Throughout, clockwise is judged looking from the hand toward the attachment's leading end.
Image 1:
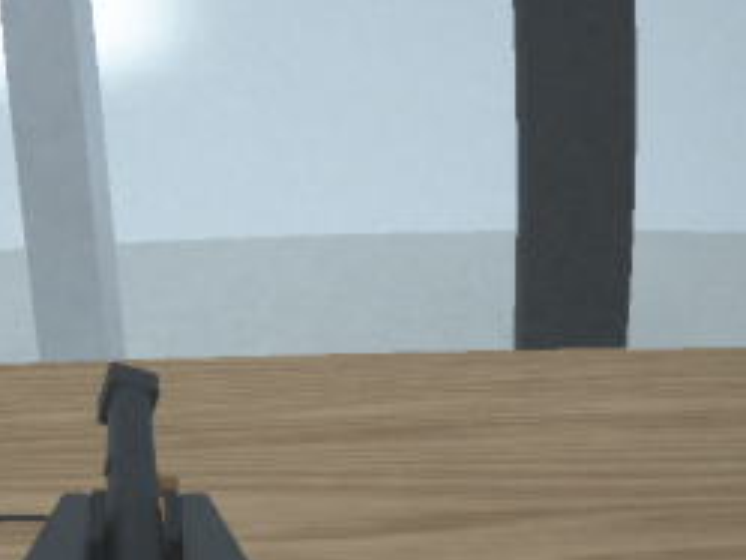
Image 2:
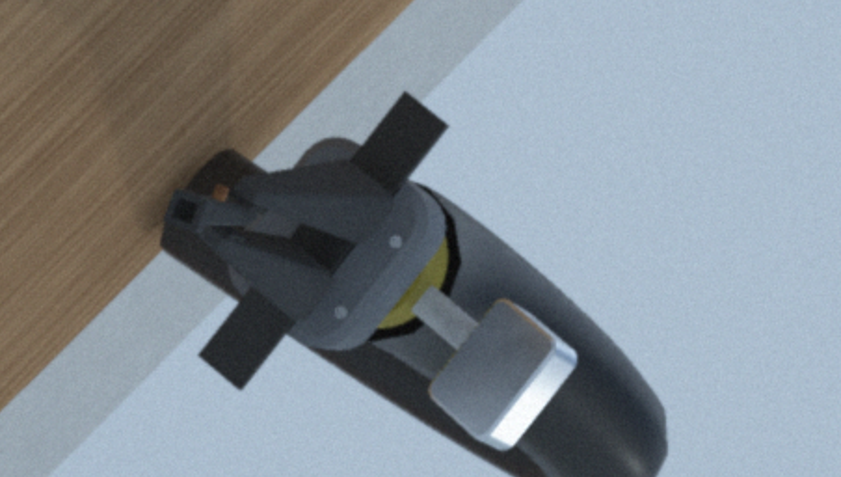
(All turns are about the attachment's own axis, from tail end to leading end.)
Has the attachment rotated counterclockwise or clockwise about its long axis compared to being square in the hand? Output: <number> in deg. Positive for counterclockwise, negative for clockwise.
-17
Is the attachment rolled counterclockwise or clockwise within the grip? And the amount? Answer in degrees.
17° clockwise
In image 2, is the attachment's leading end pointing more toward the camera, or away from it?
Toward
